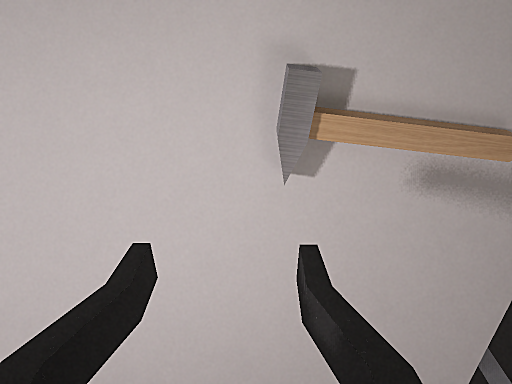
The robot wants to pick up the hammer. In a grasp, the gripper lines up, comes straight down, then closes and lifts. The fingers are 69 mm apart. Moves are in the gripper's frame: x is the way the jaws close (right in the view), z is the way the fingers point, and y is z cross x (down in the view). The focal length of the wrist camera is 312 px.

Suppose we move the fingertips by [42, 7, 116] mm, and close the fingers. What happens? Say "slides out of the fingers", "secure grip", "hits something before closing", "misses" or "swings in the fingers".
misses

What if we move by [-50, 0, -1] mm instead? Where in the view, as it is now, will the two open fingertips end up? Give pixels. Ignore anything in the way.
[48, 262] and [192, 263]

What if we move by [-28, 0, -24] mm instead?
[70, 301] and [236, 303]

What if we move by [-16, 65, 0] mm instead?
[145, 343] and [262, 345]

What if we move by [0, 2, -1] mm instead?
[154, 264] and [297, 265]

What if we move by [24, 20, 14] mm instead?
[210, 271] and [335, 272]

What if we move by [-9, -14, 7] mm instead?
[135, 229] and [279, 230]

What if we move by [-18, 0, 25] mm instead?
[135, 229] and [260, 230]

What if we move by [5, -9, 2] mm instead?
[161, 243] and [308, 245]
